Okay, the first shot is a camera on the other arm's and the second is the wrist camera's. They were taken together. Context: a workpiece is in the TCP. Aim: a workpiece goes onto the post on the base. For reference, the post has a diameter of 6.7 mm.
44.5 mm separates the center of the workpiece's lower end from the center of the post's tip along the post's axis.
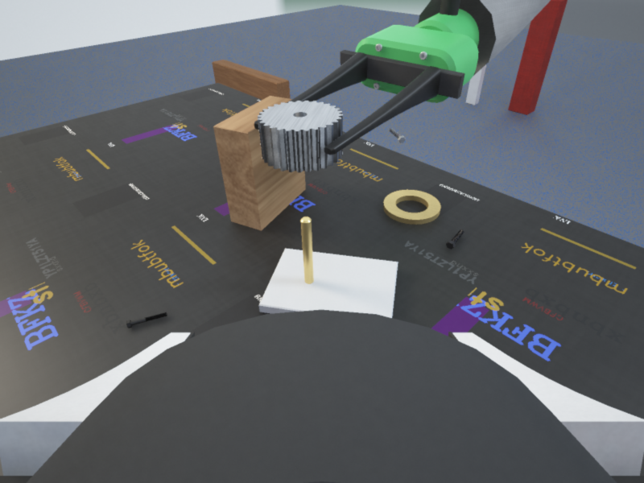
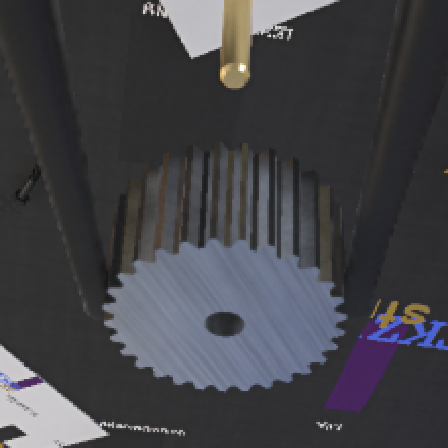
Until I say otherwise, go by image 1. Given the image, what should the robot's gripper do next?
It's lined up and straight, so push it straight on.
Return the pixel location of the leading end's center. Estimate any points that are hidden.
(302, 153)
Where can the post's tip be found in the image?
(305, 218)
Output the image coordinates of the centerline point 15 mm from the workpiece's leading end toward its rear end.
(300, 128)
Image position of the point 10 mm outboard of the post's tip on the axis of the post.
(305, 205)
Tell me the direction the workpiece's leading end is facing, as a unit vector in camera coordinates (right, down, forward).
[0.02, 0.80, 0.60]
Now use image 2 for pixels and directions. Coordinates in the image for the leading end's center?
(228, 232)
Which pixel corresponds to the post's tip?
(234, 78)
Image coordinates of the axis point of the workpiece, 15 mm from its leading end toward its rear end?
(226, 291)
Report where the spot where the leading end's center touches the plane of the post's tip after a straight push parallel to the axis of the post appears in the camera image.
(234, 78)
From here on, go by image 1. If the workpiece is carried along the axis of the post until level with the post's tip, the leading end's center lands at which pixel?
(305, 218)
